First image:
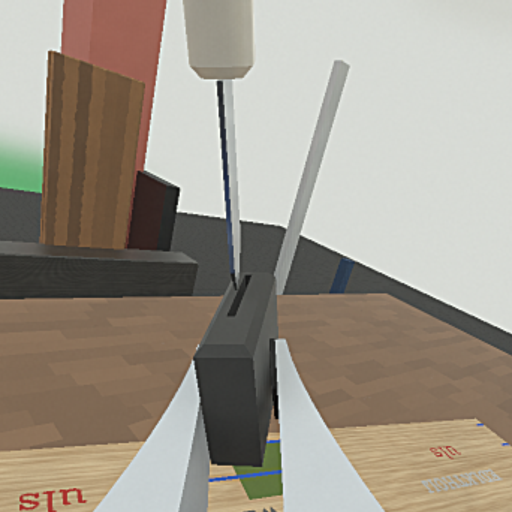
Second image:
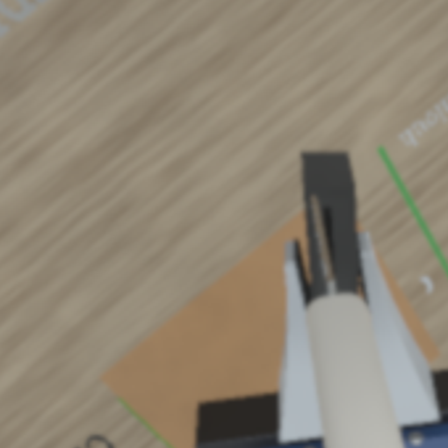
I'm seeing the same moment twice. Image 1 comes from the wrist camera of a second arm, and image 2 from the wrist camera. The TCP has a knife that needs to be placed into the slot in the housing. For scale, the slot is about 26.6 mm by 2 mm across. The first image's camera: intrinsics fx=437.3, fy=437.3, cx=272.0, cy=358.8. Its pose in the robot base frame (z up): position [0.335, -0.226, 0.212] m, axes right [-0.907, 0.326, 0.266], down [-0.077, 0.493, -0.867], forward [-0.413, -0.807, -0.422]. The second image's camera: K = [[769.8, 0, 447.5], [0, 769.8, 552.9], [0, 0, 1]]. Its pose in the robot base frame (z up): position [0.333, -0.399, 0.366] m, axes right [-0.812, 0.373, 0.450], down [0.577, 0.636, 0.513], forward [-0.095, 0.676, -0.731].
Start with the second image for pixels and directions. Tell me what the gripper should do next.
Swing the knife's rear end 3 degrees to the left and 6 degrees toward the viewer, pivoting on its tip. Roll it 6 degrees clockwise, as seen from its rear end. Move the knife 2 mm to the right and 7 mm away from the viewer. Then guide it straight in.
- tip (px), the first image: (237, 278)
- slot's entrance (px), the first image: (240, 293)
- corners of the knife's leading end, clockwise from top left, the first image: (237, 268), (239, 268), (237, 290), (234, 290)
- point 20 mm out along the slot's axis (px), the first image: (233, 212)
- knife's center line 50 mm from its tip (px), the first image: (223, 49)
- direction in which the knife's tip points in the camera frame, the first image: [0.01, 0.80, 0.60]
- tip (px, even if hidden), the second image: (320, 236)
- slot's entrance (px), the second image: (329, 262)
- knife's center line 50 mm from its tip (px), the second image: (343, 352)
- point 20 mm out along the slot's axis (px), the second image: (333, 296)
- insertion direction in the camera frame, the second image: [-0.16, -0.66, 0.73]
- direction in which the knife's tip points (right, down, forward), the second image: [-0.20, -0.73, 0.66]
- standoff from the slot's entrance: 1 mm
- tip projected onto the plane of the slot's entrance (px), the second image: (319, 234)
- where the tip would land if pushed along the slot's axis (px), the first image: (237, 283)
